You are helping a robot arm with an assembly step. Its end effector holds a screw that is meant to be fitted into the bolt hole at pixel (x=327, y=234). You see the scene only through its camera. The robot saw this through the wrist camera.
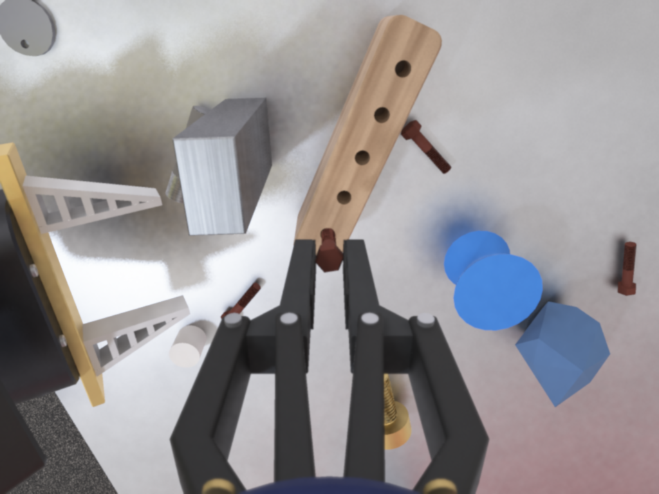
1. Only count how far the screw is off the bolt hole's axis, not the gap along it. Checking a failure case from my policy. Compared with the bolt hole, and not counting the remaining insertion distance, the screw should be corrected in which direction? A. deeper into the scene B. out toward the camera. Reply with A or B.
A

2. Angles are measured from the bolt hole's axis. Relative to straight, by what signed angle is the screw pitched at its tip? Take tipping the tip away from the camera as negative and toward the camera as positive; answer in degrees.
-7°

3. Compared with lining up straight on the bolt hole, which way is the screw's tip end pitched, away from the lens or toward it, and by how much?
Away from the lens, 7°

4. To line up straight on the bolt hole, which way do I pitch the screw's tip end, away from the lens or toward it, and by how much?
Toward the lens, 7°
